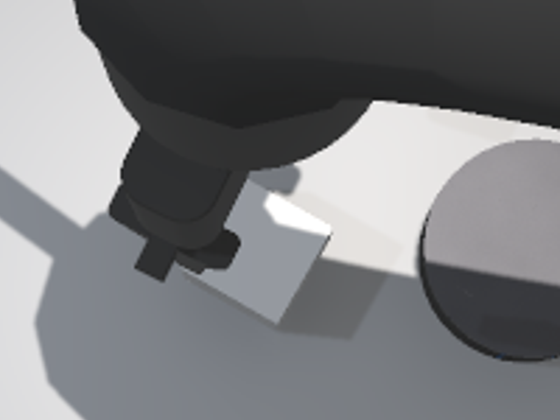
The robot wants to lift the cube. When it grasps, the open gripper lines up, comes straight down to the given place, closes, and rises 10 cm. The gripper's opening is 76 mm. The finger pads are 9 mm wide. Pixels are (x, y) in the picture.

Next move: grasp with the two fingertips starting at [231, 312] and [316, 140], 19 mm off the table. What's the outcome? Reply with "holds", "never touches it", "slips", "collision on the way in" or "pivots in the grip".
holds
